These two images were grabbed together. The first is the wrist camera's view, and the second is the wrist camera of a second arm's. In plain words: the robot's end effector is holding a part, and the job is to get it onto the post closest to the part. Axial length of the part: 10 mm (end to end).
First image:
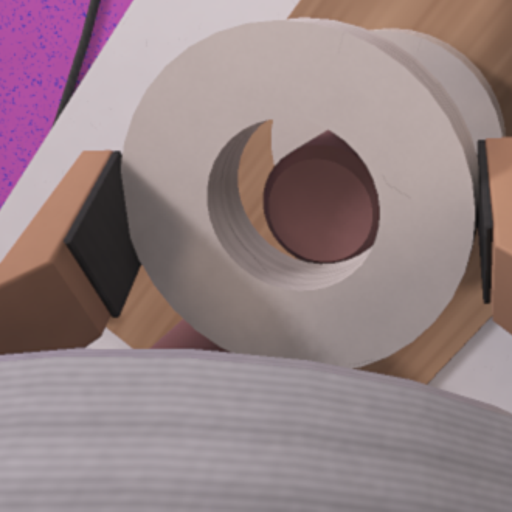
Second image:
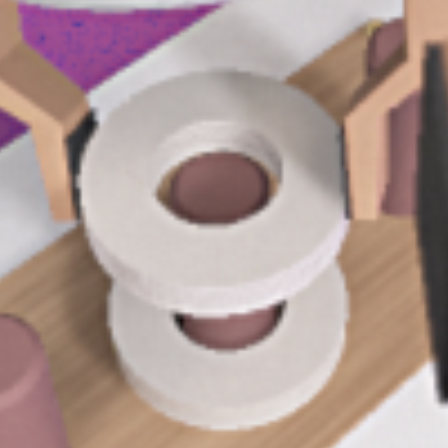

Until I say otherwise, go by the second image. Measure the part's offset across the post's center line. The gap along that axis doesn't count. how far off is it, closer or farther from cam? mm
closer, 4 mm
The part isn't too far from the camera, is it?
No, it isn't.
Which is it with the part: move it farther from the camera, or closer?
Move it farther from the camera, 4 mm.
